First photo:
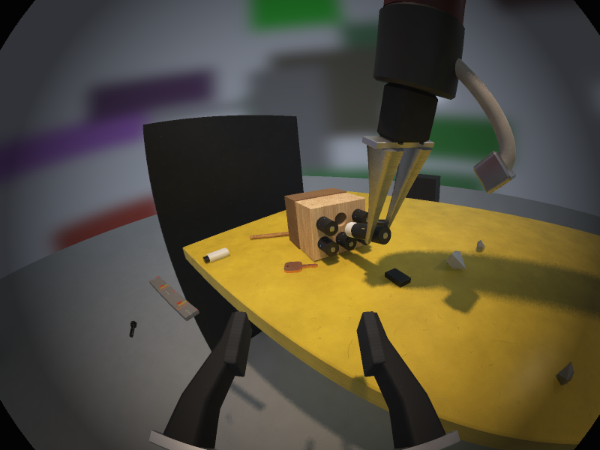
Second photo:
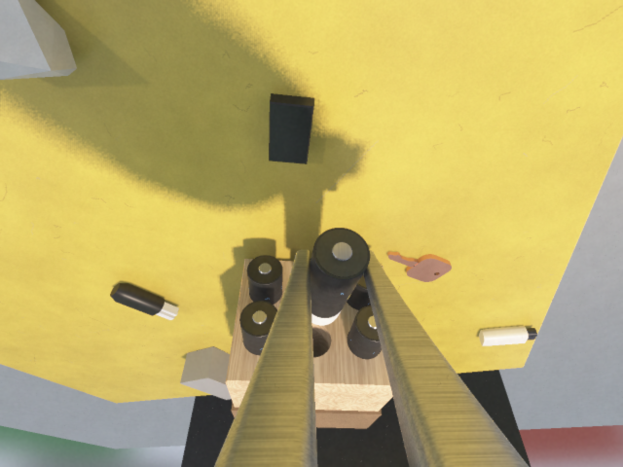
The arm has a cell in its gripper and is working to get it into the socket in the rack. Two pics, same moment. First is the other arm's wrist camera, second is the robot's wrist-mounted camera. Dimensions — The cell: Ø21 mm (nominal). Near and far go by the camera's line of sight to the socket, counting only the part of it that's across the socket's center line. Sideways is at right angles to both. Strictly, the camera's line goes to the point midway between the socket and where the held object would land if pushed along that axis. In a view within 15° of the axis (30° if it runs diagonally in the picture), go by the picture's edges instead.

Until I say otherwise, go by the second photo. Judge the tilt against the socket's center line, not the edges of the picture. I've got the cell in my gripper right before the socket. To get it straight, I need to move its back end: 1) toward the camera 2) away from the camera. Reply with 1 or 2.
2
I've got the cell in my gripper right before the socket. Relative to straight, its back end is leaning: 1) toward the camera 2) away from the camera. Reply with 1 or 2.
1
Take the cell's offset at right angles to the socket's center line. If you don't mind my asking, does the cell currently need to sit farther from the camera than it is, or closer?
closer
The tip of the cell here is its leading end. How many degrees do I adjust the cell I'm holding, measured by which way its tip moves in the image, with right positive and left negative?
3°
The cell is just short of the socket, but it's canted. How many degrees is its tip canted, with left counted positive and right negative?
+3°
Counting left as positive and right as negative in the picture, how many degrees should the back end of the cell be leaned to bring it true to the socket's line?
3°
